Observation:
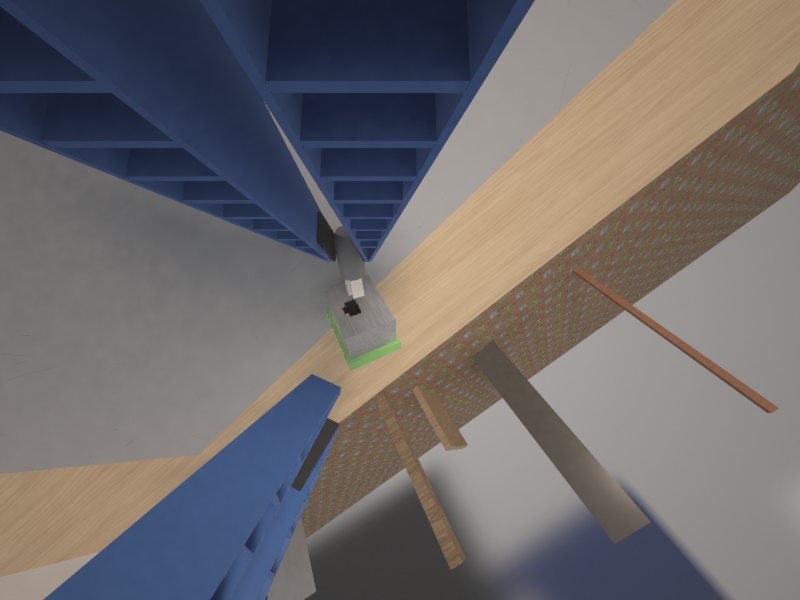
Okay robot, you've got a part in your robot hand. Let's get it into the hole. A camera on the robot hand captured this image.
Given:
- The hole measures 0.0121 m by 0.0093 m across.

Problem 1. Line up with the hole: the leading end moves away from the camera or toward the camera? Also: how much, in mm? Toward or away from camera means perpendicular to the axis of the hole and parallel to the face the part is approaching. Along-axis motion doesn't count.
6.6 mm toward

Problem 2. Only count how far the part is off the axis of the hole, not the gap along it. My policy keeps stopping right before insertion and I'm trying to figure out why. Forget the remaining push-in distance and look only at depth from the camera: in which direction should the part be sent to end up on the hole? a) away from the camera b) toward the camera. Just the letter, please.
b

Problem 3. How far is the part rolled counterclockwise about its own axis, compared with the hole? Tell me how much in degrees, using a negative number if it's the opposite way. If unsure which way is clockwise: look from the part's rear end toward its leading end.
-6.1

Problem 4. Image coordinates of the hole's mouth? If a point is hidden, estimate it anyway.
[352, 307]

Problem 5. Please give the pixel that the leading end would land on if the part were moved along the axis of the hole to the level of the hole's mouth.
[357, 298]

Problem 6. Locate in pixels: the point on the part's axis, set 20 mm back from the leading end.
[352, 266]

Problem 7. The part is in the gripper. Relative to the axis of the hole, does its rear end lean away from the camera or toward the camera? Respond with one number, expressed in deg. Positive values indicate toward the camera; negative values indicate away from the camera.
0.0

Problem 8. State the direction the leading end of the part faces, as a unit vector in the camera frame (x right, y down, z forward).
[0.00, 0.67, 0.74]

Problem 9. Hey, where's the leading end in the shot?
[356, 291]

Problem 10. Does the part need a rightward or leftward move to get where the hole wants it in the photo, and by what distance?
Leftward, 4.3 mm

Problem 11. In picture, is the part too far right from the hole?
Yes
